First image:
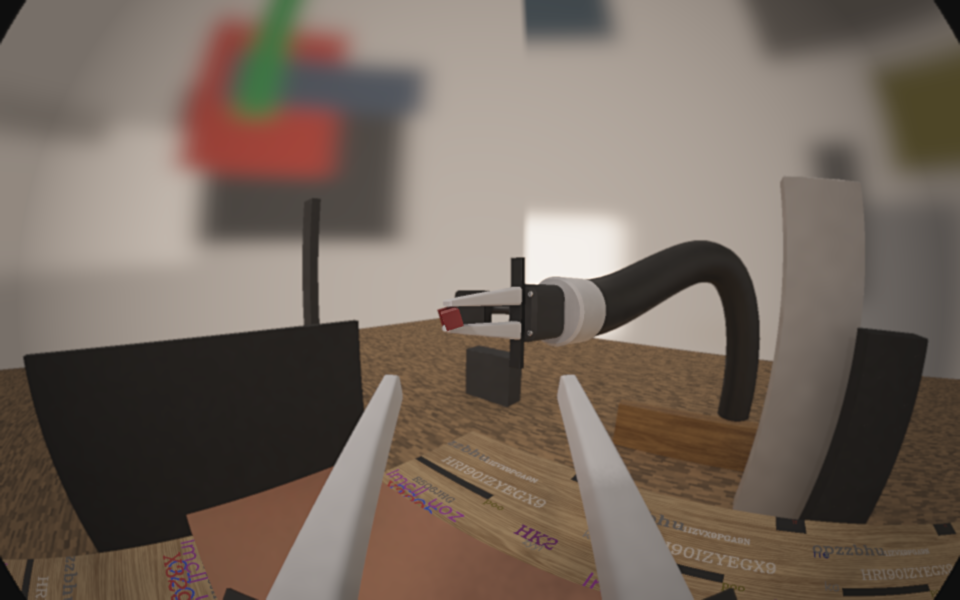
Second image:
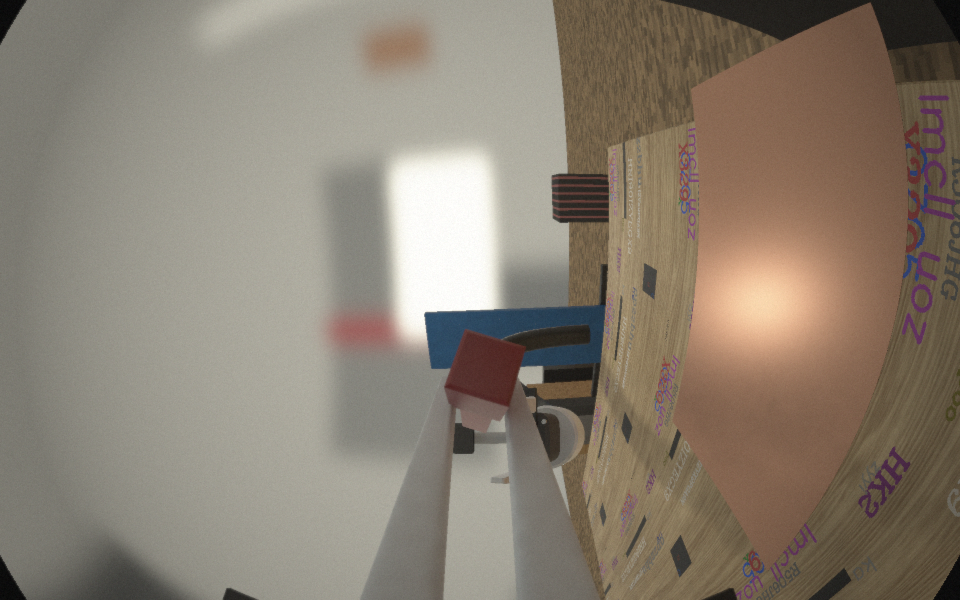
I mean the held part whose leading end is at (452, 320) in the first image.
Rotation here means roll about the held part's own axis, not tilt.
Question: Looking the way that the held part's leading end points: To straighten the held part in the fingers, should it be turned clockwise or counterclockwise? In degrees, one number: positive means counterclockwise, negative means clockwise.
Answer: 17
